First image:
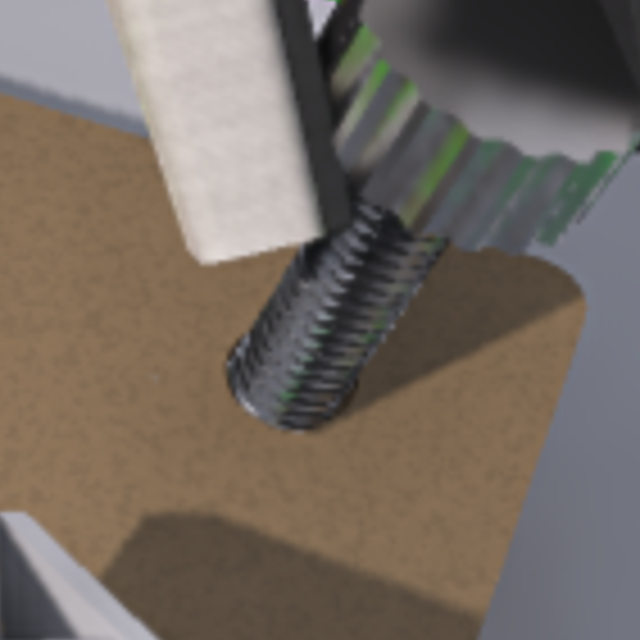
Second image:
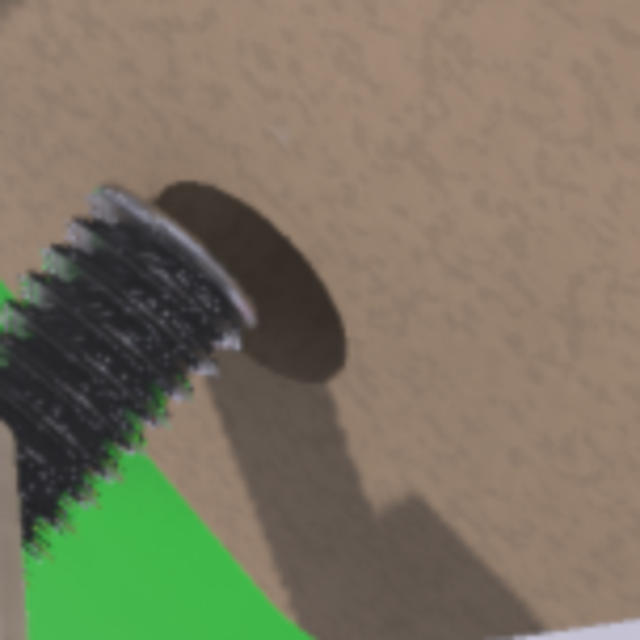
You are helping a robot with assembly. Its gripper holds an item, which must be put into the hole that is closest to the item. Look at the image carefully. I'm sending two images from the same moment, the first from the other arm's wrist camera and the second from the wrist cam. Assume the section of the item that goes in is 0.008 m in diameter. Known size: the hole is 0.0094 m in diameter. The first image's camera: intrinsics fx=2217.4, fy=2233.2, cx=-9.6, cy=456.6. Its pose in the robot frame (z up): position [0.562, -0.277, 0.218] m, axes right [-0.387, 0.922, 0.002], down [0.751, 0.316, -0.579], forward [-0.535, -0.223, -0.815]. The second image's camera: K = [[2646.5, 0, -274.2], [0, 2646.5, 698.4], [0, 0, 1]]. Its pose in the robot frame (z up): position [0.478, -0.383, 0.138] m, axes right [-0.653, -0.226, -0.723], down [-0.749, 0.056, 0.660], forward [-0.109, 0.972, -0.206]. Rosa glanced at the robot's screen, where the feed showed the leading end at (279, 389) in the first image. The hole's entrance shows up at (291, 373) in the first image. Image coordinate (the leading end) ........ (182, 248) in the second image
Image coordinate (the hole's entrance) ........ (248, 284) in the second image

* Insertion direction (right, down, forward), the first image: [0.00, 0.58, 0.82]
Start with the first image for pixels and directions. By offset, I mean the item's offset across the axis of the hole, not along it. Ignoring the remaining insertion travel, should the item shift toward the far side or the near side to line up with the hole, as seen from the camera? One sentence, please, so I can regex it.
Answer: It should shift toward the far side.
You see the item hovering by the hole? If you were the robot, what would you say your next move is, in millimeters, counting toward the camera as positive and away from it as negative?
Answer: -3 mm
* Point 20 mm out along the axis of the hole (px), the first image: (327, 177)
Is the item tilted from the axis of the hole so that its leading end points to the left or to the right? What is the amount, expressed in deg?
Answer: Left, 16°
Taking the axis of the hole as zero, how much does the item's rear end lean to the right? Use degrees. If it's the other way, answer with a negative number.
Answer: 16
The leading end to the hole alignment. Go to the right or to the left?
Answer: Right
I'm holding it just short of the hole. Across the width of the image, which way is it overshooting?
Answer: To the left.
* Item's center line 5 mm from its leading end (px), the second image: (91, 354)
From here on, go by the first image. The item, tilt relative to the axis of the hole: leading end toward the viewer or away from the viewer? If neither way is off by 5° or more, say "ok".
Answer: Toward
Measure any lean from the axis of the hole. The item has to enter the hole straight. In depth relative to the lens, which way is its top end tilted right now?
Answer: Away from the lens
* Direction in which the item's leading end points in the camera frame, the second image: [0.65, -0.76, -0.07]
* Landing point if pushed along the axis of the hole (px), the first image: (277, 400)
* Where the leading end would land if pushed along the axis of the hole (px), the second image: (205, 227)
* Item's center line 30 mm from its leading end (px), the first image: (481, 77)
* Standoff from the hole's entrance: 1 mm
